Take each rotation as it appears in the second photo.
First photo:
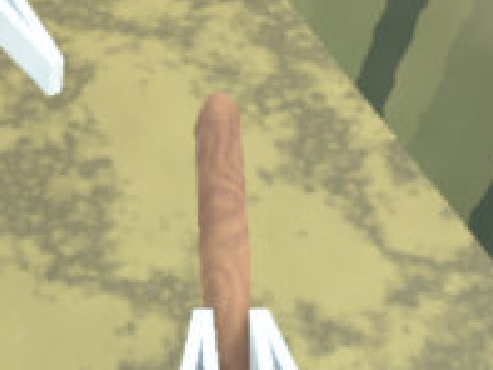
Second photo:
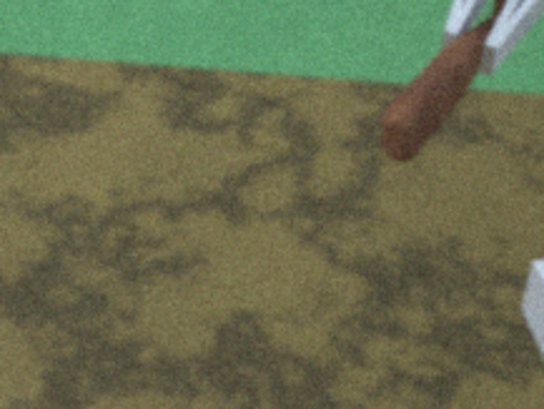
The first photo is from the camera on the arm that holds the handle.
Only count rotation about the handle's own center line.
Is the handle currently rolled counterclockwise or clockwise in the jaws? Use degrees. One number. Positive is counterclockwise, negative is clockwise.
+10
